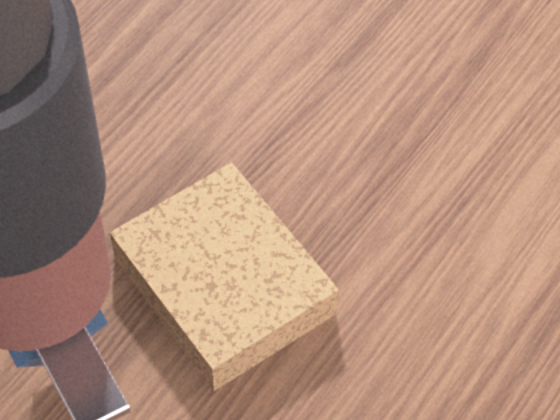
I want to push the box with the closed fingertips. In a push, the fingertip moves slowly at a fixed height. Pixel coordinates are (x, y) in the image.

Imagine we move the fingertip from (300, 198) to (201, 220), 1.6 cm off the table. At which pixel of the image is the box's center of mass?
(223, 273)

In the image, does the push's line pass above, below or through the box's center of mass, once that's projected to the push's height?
Above it

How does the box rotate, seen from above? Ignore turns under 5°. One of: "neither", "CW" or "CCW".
CCW
